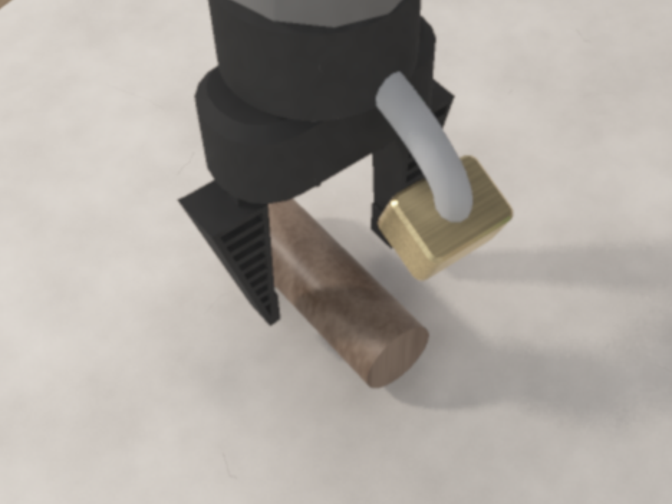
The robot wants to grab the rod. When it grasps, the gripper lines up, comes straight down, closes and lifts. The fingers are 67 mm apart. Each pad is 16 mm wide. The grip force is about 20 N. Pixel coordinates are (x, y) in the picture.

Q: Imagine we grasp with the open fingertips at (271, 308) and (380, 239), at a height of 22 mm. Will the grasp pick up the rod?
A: Yes
